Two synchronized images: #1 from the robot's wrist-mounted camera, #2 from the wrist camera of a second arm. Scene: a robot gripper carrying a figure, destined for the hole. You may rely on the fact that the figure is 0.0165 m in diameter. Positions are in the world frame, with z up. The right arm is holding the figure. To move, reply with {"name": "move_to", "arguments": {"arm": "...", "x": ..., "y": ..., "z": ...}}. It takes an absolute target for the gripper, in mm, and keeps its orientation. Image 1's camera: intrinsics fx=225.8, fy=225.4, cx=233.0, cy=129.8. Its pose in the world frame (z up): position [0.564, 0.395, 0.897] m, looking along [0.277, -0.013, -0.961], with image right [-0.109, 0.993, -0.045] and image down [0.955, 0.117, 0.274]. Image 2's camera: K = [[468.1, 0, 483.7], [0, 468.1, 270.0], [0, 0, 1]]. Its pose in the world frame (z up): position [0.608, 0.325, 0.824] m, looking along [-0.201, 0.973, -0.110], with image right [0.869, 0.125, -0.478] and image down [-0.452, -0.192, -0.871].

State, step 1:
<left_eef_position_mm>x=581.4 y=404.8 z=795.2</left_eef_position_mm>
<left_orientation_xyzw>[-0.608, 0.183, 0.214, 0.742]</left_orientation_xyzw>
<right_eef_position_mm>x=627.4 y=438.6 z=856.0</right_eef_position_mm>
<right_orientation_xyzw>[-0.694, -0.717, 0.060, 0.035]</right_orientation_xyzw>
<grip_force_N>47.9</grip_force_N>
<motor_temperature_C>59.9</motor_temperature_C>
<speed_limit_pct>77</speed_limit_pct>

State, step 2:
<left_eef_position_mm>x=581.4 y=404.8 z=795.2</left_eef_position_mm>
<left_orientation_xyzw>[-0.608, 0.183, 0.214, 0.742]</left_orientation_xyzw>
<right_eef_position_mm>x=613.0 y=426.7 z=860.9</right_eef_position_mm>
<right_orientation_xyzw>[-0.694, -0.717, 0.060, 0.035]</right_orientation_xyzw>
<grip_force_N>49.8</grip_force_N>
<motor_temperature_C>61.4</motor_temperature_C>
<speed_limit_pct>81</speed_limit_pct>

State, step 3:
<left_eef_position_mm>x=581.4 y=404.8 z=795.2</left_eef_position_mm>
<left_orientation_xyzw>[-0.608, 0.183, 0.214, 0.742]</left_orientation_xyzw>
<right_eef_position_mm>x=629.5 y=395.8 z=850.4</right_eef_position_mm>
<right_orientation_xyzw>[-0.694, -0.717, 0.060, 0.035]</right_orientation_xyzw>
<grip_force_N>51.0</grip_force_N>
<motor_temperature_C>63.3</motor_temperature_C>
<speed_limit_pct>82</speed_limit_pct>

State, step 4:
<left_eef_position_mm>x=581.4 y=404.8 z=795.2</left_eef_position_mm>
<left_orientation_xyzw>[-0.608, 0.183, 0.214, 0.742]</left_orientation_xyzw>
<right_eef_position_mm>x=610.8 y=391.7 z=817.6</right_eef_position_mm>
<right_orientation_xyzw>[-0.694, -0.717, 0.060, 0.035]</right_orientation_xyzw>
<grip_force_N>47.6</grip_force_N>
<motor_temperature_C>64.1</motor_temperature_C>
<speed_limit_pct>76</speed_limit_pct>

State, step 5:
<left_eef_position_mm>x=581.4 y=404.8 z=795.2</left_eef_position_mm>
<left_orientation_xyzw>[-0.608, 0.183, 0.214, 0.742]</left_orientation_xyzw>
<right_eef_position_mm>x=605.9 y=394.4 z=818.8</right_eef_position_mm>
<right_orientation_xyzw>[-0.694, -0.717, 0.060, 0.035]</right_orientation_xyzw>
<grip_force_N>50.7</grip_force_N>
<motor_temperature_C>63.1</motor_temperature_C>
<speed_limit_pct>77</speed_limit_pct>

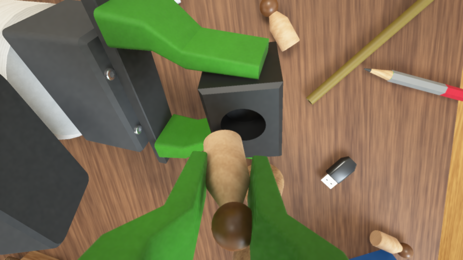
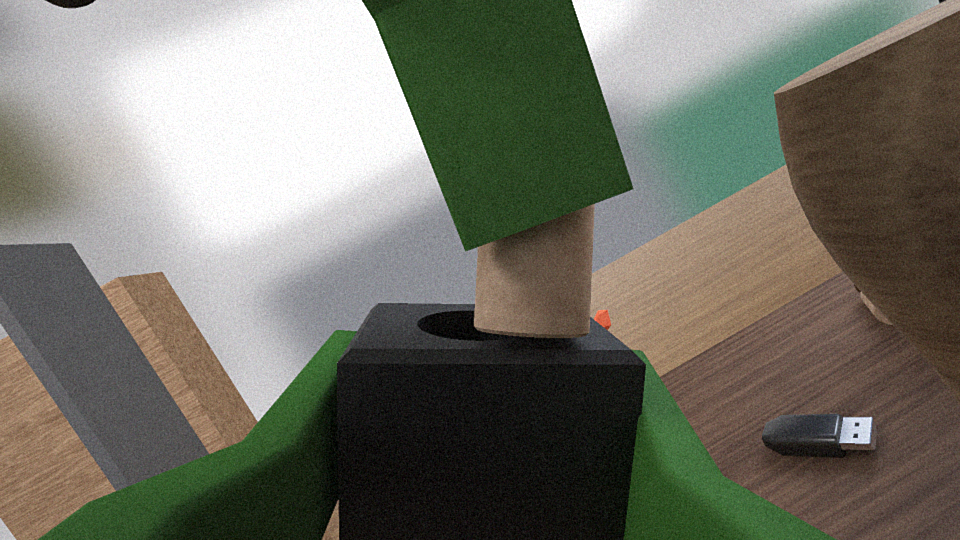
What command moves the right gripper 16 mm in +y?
{"name": "move_to", "arguments": {"arm": "right", "x": 605.9, "y": 410.4, "z": 818.8}}

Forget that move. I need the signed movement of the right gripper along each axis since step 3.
x=-23.6 y=-1.4 z=-31.6

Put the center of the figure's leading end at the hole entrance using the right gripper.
{"name": "move_to", "arguments": {"arm": "right", "x": 596.8, "y": 402.2, "z": 821.9}}
